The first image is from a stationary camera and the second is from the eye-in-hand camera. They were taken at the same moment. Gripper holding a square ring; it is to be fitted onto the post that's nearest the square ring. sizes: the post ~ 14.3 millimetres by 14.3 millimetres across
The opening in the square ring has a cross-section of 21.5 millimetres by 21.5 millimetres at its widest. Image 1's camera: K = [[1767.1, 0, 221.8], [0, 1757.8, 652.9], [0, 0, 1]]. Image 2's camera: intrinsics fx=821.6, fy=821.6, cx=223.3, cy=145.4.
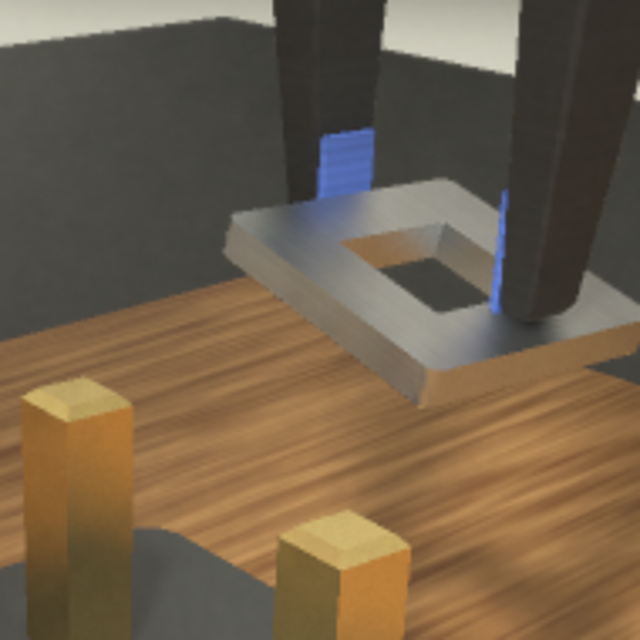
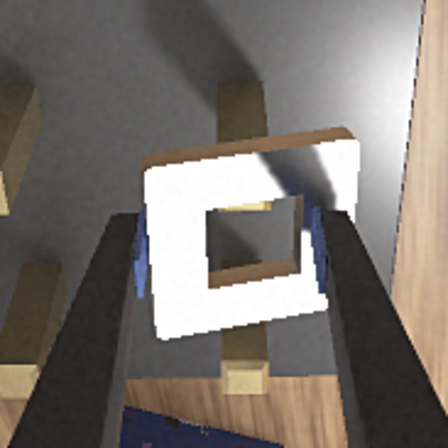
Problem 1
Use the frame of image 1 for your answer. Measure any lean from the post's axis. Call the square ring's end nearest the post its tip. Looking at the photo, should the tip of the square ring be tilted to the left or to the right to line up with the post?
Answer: To the right.
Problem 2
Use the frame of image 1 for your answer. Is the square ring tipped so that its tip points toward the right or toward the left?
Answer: Its tip points toward the left.
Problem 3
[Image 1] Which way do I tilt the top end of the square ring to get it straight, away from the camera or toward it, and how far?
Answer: Away from the camera, 9 degrees
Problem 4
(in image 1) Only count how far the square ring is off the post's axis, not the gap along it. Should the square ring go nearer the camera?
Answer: Yes
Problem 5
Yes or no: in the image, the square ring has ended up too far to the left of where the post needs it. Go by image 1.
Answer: No
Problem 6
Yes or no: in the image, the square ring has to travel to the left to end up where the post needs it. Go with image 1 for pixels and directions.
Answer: Yes
